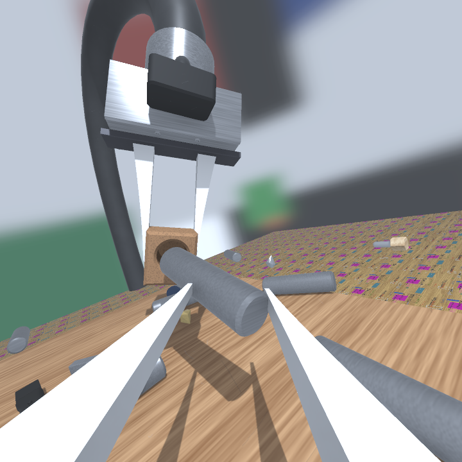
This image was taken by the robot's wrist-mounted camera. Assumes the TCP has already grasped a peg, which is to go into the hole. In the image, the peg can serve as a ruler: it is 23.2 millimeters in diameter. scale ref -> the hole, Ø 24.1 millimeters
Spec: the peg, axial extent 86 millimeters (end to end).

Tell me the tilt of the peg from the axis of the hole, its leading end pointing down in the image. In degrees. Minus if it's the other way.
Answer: -6

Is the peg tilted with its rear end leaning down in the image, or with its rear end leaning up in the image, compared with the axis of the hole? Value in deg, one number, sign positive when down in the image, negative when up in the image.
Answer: 6

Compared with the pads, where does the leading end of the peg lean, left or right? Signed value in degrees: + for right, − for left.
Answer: -42

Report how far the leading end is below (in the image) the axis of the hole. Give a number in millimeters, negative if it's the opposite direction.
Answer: 2.4

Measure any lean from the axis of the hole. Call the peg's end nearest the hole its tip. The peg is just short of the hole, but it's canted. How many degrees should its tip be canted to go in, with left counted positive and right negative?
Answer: -24°
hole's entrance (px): (172, 256)
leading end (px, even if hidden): (173, 260)
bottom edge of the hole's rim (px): (173, 271)
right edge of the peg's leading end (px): (184, 258)
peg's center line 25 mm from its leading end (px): (189, 271)
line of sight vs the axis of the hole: 14 degrees
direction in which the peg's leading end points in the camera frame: [-0.65, -0.20, 0.73]

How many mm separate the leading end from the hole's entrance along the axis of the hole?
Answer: Hard to tell when looking along the axis: roughly 2 to 20 mm. A side view would settle it.
